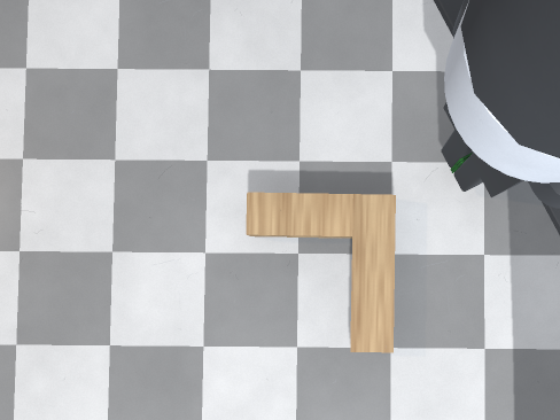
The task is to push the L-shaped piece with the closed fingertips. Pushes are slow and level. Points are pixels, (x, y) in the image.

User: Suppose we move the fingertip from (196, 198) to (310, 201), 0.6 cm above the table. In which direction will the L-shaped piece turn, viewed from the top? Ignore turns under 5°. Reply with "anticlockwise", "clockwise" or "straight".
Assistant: clockwise
